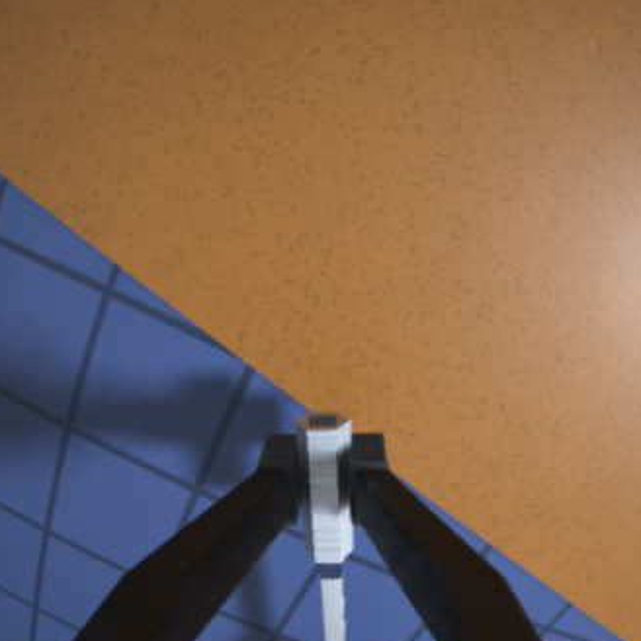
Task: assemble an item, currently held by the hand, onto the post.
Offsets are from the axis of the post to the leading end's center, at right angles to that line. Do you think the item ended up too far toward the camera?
Yes

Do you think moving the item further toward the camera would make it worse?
Yes

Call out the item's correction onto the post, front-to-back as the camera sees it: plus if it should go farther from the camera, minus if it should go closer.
+3.2 mm
